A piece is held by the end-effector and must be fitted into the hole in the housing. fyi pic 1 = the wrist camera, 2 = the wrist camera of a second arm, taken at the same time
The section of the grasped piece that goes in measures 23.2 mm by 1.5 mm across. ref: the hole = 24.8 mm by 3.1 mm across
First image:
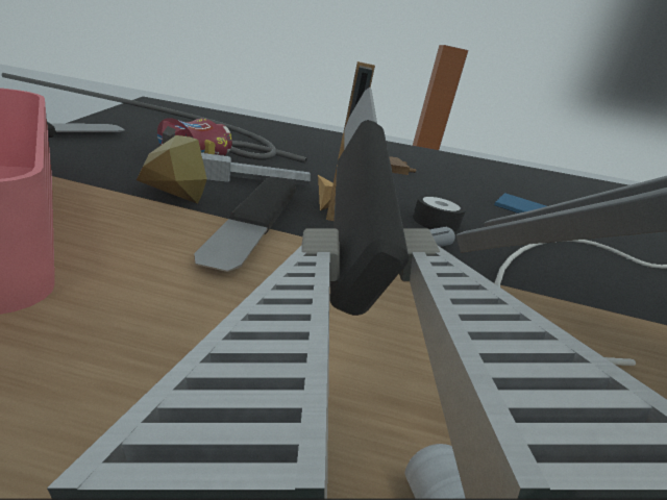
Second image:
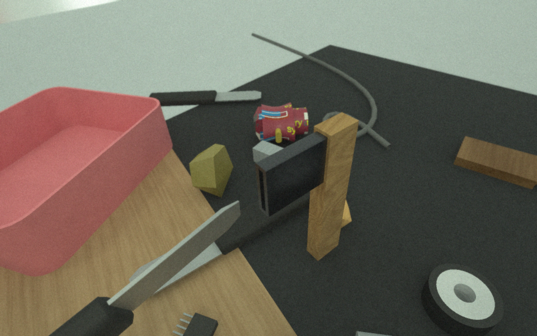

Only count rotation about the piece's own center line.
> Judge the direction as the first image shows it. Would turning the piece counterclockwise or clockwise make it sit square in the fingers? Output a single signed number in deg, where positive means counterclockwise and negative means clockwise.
29.1
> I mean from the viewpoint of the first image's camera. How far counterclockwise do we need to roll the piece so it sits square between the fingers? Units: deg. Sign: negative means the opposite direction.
29.1
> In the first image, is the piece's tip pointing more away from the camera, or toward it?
away
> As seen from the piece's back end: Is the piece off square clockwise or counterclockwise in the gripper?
clockwise
